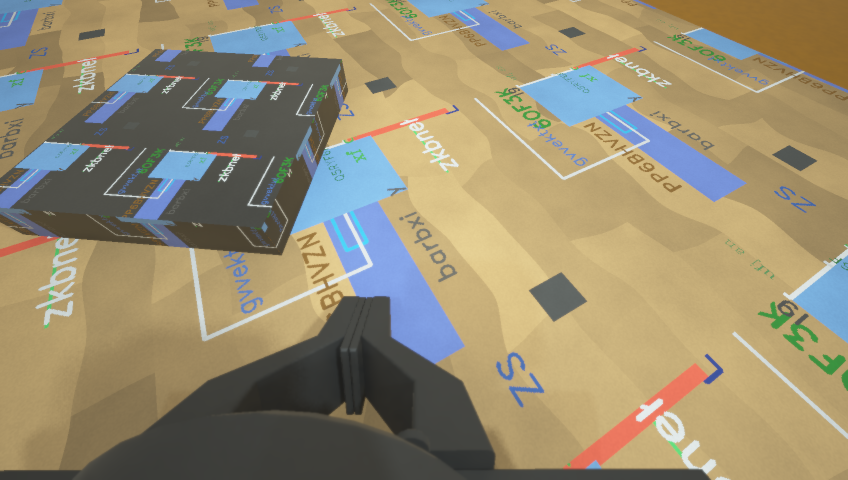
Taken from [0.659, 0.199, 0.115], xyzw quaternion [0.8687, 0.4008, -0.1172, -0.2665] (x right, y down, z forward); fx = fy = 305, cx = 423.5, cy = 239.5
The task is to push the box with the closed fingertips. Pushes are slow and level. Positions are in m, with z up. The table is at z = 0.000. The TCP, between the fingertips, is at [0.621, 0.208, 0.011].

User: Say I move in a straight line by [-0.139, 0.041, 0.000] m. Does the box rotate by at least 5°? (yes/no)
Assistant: yes

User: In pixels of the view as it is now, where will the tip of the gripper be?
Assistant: [290, 102]

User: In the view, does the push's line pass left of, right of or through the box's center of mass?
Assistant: Right of it
